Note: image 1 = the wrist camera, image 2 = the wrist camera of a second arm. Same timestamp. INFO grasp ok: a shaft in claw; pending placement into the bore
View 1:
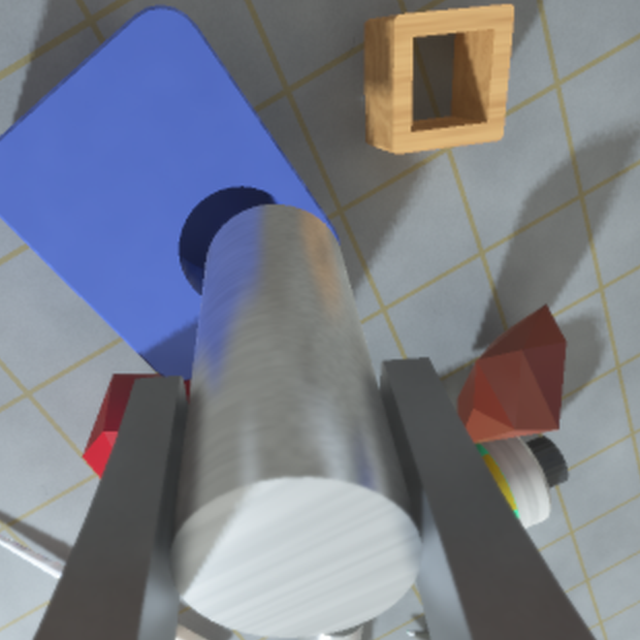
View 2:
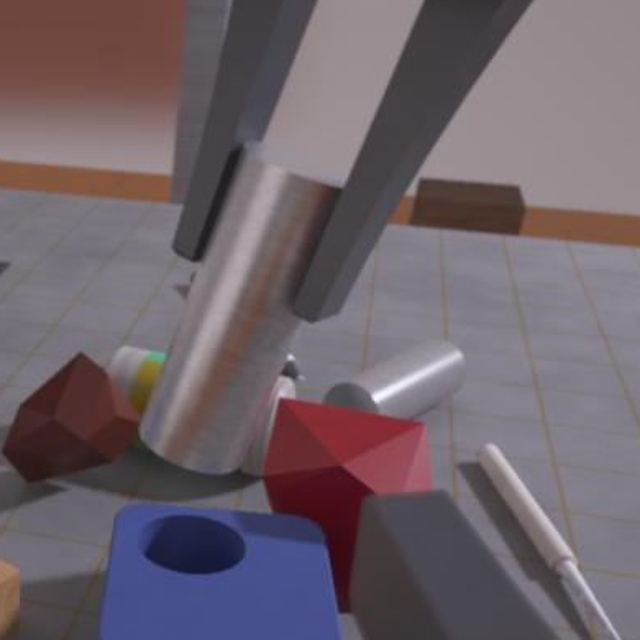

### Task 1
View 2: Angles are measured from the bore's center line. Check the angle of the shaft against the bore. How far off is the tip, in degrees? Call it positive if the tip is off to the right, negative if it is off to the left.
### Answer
-14°

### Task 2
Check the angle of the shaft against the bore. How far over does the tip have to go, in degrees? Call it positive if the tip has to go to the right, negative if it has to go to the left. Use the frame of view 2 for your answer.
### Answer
+14°

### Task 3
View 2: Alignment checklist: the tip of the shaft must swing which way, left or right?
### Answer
right

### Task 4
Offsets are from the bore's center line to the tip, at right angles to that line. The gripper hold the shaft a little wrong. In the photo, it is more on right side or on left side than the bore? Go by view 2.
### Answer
Left side

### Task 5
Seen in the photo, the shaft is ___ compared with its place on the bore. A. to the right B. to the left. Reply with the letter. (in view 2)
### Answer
B

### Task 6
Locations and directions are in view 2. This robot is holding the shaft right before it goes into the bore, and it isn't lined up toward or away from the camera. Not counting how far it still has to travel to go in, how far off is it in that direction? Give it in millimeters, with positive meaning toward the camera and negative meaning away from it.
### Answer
+2.5 mm

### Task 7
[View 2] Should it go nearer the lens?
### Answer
No

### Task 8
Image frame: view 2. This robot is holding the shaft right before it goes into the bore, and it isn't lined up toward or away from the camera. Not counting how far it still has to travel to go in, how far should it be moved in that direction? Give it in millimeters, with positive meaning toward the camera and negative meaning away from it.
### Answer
-2.5 mm
